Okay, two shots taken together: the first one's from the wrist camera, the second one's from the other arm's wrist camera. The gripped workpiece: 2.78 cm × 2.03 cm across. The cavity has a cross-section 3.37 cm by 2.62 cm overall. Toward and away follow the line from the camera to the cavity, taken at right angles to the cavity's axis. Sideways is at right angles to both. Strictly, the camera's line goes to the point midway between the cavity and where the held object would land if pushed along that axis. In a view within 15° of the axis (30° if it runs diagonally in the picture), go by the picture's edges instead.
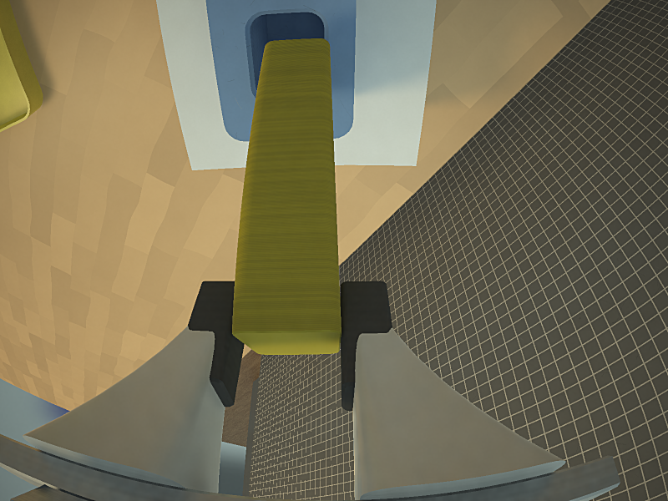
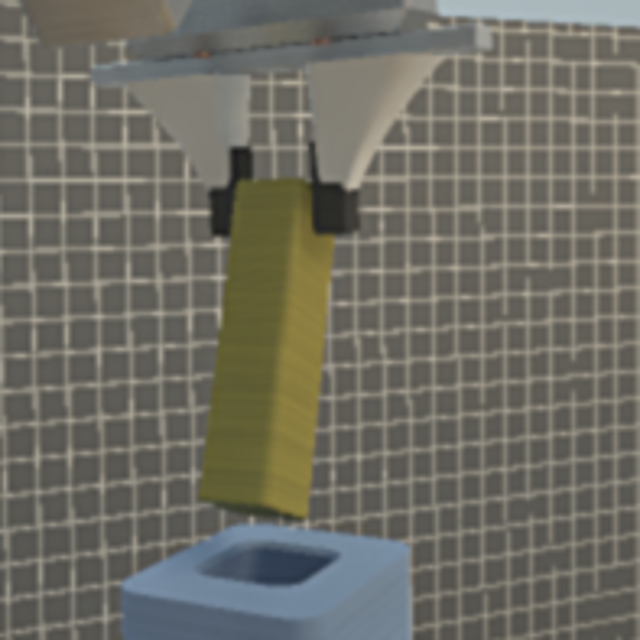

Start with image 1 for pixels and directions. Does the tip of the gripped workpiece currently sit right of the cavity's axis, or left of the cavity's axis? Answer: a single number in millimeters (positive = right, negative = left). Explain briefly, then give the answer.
Tip at [299, 72], cavity at [287, 58]
Gap along the axis ≈ 12.0 mm
Pushed straight in, it lands at [301, 63]
Its miss has a component of 15.1 px right
Scale that way ≈ 2.77 px/mm
Offset = 15.1 / 2.77 = 5.5 mm
Answer: 5.5
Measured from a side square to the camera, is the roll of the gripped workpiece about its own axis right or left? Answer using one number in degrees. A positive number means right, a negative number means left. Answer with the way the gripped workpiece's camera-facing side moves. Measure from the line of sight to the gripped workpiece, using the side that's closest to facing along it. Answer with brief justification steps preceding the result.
Across its tip, its midline runs from [268, 74] to [330, 71]
Square to the camera, that would run from [268, 72] to [329, 74]
So it's rolled about 6° left
Answer: -6
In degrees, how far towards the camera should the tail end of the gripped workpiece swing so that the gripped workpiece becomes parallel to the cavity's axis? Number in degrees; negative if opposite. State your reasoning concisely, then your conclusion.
Tip at [299, 72]
50 mm back along its center line: [294, 198]
If it were straight, that would be at [281, 142]
The difference has a component of 57.6 px farther from the camera
At about 3.62 px/mm, that's 57.6 / 3.62 = 15.9 mm
Its tail end leans asin(15.9 / 50) = 19° that way, so its tip points closer to the camera
Answer: 19
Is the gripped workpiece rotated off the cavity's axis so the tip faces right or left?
Left
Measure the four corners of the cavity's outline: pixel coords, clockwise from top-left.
[247, 16], [323, 12], [325, 99], [256, 101]
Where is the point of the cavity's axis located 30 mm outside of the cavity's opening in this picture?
[276, 84]
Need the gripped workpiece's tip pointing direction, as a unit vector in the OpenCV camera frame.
[-0.04, -0.91, 0.41]
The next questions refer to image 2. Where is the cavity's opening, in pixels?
[268, 561]
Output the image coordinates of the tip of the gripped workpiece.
[253, 510]
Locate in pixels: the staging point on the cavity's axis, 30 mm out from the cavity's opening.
[266, 444]
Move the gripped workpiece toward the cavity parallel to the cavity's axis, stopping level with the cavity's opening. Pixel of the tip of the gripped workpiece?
[254, 557]
